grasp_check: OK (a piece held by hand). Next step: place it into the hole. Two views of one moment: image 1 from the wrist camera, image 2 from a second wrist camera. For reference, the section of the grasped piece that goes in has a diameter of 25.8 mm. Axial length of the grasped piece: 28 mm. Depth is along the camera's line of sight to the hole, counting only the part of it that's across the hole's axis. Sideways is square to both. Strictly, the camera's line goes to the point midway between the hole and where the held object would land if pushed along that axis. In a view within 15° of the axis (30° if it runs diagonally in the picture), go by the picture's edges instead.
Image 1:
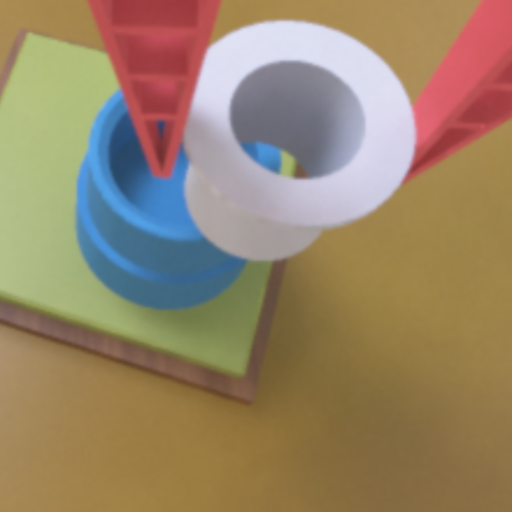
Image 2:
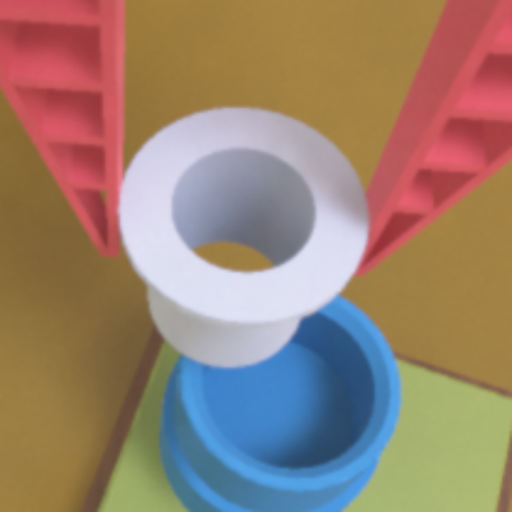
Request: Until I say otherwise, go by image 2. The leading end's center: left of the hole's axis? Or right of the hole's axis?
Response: left

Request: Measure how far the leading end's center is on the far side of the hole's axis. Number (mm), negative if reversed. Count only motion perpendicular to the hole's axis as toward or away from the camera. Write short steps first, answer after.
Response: Image 2: leading end at [225, 294], hole at [290, 378]
Image 1: leading end at [256, 192], hole at [184, 150]
Let g be the gap along the axis, d the offset away from image 2's camera, and s the offset to the right in image 2
s ≈ -14.7 mm
In image 2 it looks 7.8 mm out along the axis: 0.38 g + 0.92 d + 0.11 s = 7.8
In image 1 it looks -4.0 mm out along the axis: 0.47 g - 0.88 d + 0.03 s = -4.0
Solving: g = 6.5 mm, d = 7.5 mm
Final answer: 7.5
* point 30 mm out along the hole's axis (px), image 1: [207, 66]
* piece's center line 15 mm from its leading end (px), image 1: [276, 156]
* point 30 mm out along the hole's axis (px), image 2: [325, 305]
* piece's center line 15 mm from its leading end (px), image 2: [234, 252]
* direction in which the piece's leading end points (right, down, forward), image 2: [0.01, 0.47, 0.89]
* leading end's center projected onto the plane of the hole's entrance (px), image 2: [221, 310]
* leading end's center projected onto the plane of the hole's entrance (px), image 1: [249, 207]

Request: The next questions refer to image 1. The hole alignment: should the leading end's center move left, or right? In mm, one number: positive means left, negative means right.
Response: 15.1

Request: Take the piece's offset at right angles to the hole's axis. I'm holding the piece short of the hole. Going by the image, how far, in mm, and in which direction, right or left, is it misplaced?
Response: 15.1 mm, right
